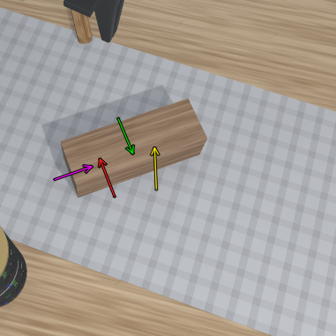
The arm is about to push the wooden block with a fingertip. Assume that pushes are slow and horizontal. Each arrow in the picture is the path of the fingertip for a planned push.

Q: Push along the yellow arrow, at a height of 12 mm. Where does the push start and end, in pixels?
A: From [156, 189] to [154, 147]

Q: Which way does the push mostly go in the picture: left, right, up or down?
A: up

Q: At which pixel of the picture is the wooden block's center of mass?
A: [132, 148]

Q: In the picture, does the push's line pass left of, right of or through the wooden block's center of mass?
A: Right of it

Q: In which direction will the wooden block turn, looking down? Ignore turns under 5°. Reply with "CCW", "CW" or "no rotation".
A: CCW
